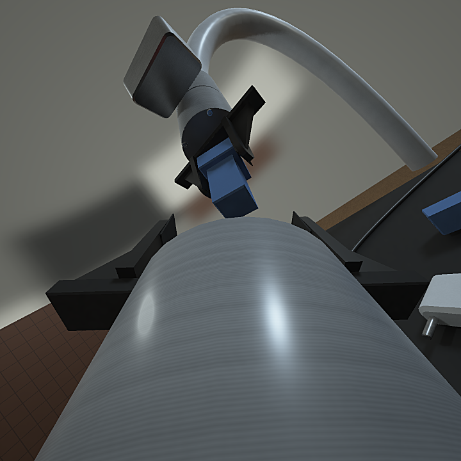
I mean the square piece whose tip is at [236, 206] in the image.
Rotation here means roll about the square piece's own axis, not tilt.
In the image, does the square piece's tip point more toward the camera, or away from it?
toward
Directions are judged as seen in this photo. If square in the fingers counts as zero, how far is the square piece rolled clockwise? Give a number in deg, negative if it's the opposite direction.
+17
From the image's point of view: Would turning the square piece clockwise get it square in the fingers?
no
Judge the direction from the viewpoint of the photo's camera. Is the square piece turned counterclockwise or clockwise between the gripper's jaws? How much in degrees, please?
clockwise, 17°
